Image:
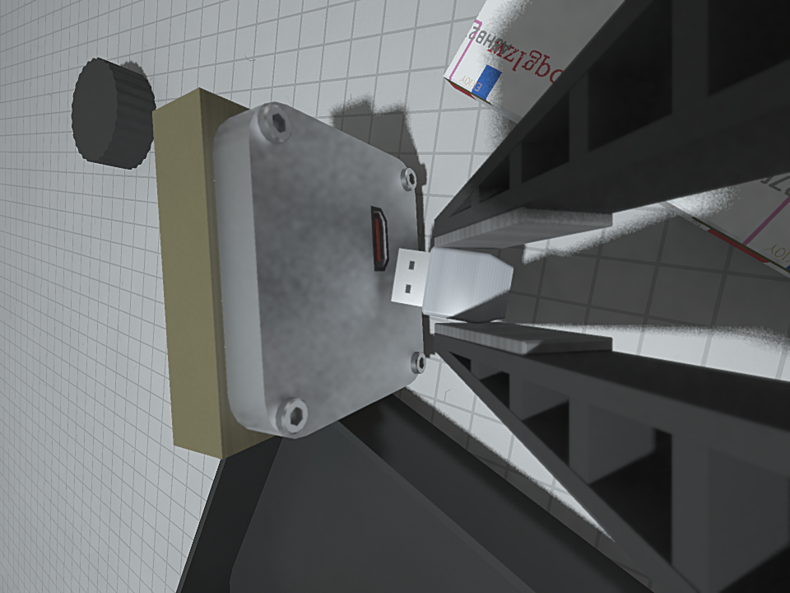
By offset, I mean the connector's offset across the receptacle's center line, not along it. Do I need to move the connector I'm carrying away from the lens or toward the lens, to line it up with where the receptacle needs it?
I need to move it toward the lens.

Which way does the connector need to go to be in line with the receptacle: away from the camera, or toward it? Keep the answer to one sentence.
It needs to go toward the camera.

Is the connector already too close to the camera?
No

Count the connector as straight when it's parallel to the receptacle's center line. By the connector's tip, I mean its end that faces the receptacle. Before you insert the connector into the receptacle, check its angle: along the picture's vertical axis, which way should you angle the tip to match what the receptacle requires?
Down

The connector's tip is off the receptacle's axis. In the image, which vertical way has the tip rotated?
Up

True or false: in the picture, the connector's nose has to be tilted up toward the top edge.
False

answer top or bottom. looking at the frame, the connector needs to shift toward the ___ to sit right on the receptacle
top

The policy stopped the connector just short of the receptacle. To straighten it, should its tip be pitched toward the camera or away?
Its tip should be pitched away from the camera.

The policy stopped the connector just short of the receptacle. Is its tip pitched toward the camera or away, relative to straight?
Its tip is pitched toward the camera.
